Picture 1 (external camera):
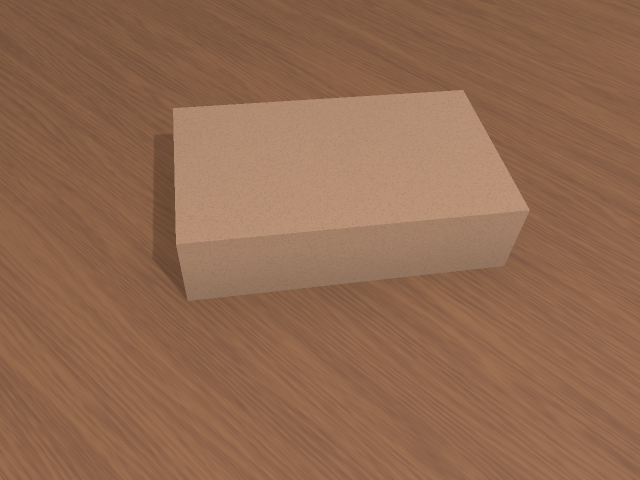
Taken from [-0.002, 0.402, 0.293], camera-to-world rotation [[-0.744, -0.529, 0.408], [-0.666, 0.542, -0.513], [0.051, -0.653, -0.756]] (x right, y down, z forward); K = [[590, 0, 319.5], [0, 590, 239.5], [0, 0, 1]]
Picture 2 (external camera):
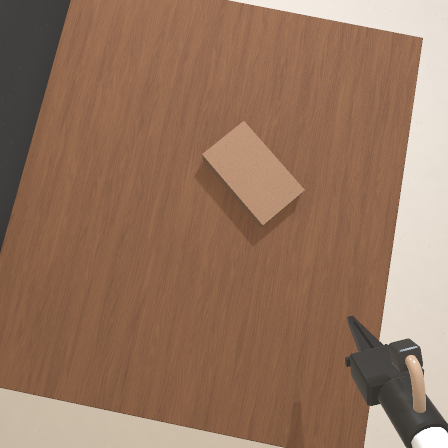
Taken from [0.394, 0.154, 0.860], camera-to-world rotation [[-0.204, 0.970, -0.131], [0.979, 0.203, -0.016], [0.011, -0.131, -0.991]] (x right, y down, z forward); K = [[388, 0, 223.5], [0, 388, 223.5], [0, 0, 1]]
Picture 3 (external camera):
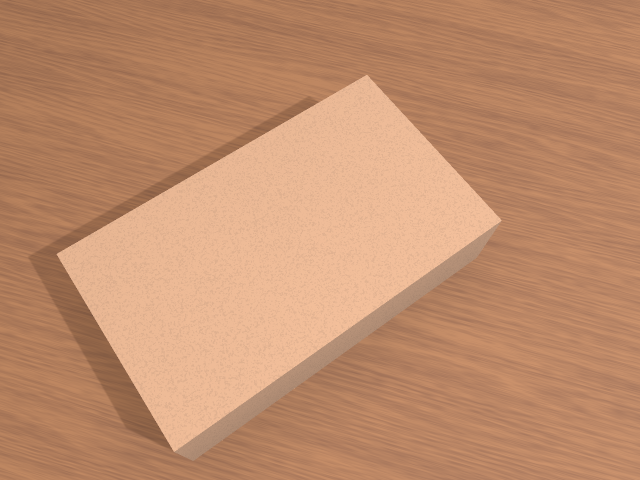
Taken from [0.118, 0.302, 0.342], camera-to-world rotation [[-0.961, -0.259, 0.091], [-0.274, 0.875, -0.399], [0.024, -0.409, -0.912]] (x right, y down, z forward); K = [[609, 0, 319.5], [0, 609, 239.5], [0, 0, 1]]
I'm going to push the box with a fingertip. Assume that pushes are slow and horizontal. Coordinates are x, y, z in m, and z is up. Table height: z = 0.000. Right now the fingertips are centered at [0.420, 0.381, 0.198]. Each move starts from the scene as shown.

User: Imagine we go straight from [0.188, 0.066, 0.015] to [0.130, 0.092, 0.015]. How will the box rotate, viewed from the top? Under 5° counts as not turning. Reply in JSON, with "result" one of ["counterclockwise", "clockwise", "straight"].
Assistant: {"result": "clockwise"}

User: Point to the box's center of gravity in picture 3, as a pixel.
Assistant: [285, 256]

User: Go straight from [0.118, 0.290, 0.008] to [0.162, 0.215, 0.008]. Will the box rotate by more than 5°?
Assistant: Yes

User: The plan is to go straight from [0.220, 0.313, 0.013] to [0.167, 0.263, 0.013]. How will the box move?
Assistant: It slides, and turns counterclockwise by about 10° (seen from above).

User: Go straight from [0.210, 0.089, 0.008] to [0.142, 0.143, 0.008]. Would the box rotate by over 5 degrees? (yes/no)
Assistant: yes

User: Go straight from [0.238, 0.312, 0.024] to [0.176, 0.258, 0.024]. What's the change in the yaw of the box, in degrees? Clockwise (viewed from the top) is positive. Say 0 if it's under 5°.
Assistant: -9

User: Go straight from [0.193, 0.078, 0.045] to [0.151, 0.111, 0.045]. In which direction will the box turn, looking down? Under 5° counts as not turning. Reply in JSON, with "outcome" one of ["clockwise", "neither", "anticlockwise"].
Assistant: {"outcome": "clockwise"}

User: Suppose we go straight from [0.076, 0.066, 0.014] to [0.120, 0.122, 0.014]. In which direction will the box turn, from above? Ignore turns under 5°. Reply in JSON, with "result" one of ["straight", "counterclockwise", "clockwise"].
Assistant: {"result": "straight"}
